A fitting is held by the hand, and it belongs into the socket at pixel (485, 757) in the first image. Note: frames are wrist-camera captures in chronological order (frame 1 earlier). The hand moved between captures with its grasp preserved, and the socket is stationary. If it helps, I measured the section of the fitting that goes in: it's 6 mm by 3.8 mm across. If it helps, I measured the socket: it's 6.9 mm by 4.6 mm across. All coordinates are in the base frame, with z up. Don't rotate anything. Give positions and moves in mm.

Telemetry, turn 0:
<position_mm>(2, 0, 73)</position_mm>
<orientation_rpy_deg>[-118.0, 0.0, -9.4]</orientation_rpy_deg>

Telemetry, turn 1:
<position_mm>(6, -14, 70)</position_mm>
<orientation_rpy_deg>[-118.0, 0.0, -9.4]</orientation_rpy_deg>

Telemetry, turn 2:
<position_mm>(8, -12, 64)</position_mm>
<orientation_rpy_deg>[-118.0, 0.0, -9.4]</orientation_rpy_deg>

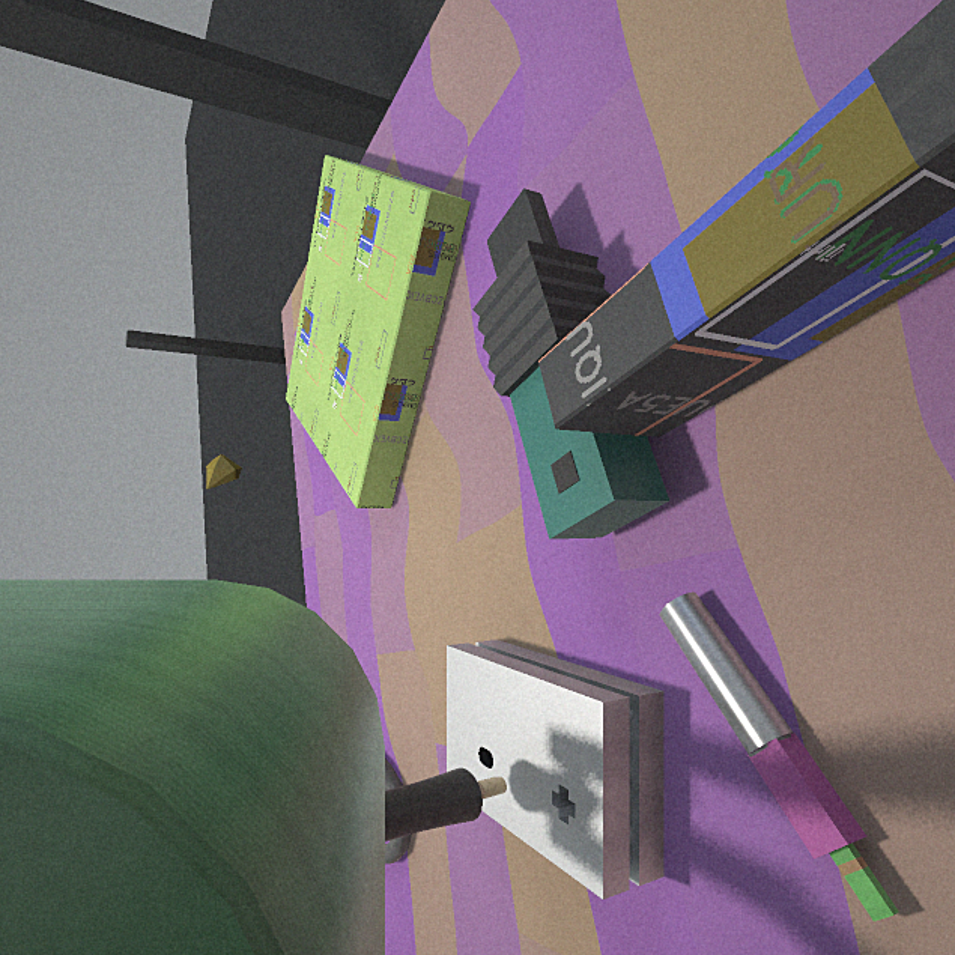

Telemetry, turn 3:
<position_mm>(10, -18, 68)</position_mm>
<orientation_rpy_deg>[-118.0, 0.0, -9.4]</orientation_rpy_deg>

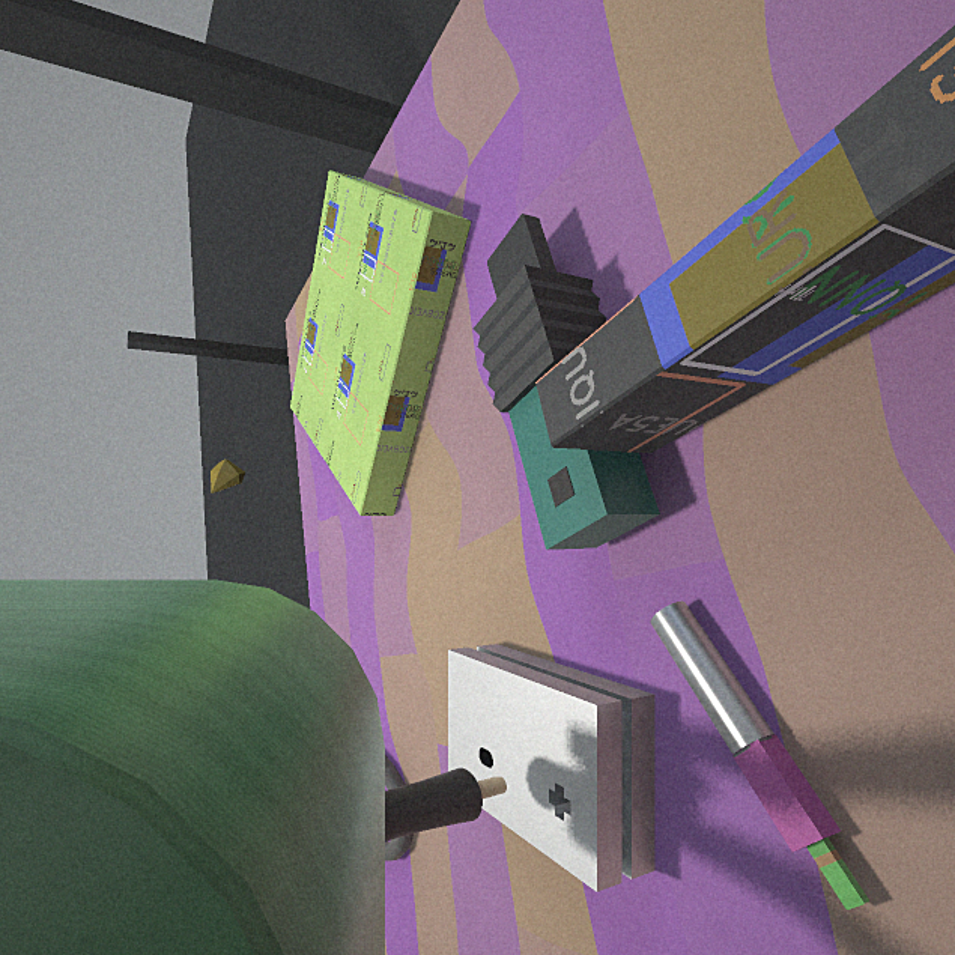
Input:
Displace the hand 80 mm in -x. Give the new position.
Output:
(-70, -18, 68)
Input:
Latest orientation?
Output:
[-118.0, 0.0, -9.4]
